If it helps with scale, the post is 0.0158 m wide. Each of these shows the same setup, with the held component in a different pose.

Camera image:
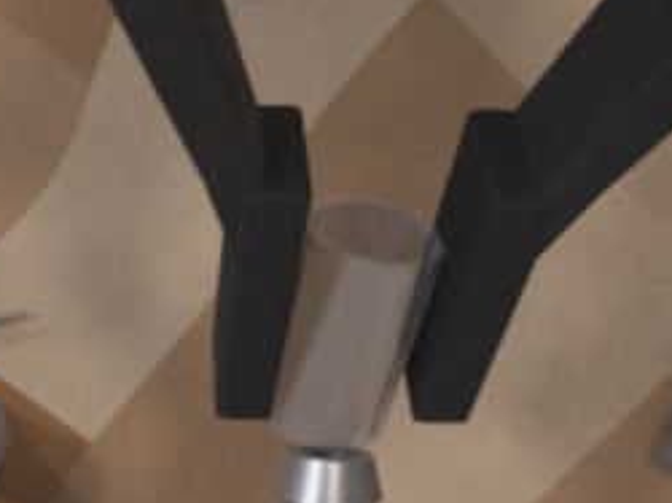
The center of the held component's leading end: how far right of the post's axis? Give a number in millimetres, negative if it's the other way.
-1.8
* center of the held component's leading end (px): [320, 412]
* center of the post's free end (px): [330, 453]
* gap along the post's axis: 4.4 mm

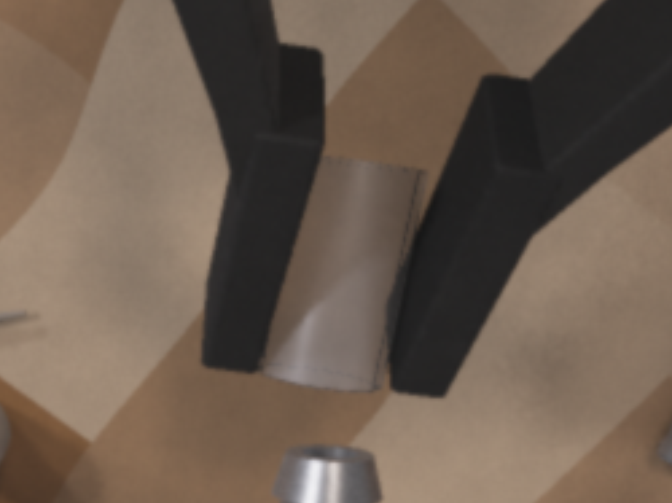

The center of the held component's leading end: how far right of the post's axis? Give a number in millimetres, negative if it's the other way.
-2.6
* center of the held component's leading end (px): [316, 378]
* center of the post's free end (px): [330, 453]
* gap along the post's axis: 9.9 mm

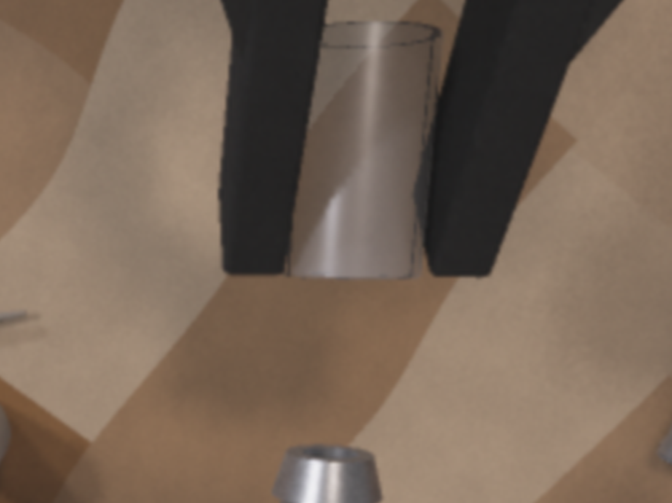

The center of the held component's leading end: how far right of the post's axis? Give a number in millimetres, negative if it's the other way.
0.6
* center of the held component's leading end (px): [348, 276]
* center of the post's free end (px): [330, 453]
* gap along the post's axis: 24.0 mm

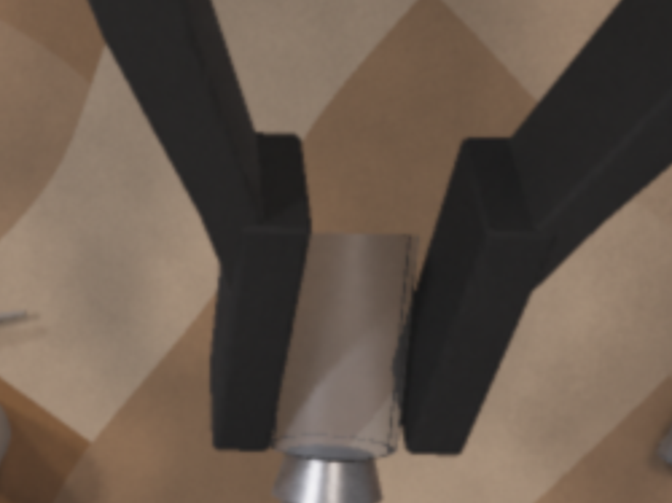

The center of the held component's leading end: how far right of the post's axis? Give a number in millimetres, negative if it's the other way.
0.0
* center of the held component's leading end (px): [330, 446]
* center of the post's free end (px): [330, 453]
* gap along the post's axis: 0.9 mm
